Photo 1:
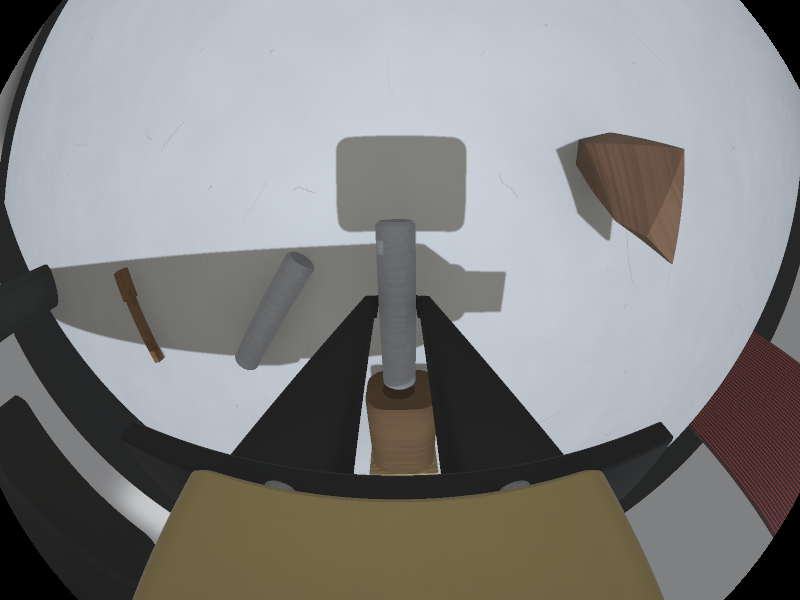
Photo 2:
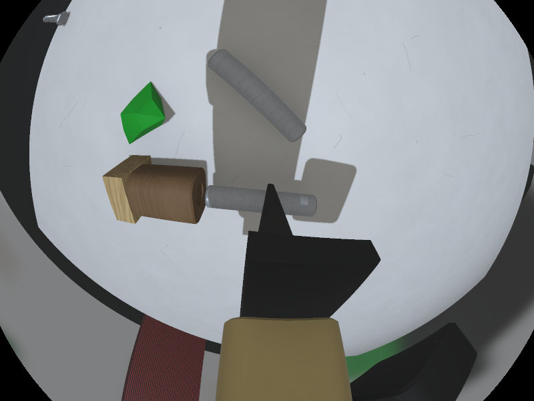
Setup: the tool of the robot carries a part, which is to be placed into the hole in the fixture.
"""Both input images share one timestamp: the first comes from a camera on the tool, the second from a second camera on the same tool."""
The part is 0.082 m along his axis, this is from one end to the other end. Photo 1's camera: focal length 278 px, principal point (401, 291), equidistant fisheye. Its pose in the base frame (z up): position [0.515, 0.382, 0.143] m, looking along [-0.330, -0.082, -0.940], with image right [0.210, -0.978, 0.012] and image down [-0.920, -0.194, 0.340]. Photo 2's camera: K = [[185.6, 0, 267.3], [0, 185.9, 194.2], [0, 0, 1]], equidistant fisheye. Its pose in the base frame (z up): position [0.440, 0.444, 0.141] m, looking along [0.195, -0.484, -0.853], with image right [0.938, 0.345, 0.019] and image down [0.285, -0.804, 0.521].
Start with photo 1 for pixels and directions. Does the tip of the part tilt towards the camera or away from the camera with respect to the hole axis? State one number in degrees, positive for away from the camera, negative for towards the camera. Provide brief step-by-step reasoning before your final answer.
If it were straight, the part would be seen about 52° from end-on
It's seen about 52° from end-on
Its back end leans 52 - 52 = 0°
Final answer: 0
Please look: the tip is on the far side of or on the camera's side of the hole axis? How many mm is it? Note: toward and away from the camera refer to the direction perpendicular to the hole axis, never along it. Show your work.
Photo 1: tip at (399, 381), hole at (398, 388)
Photo 2: tip at (207, 196), hole at (199, 194)
Let g be the gap along the axis, d the offset away from photo 1's camera, and s the offset to the right in photo 1
s ≈ 0.5 mm
In photo 1 it looks 4.1 mm out along the axis: 0.77 g + 0.64 d = 4.1
In photo 2 it looks 5.7 mm out along the axis: 0.96 g + 0.23 d + 0.16 s = 5.7
Solving: g = 6.1 mm, d = -0.9 mm
Final answer: camera's side, 0.9 mm
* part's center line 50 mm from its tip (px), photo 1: (397, 293)
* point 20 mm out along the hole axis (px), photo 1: (397, 359)
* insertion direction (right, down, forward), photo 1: [0.02, 0.94, 0.34]
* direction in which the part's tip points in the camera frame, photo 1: [0.02, 0.94, 0.34]
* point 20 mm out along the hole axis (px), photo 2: (225, 196)
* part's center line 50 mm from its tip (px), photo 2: (272, 202)
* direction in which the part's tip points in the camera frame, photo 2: [-0.99, -0.09, -0.08]
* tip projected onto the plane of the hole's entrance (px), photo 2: (199, 195)
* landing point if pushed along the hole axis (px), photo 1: (399, 389)
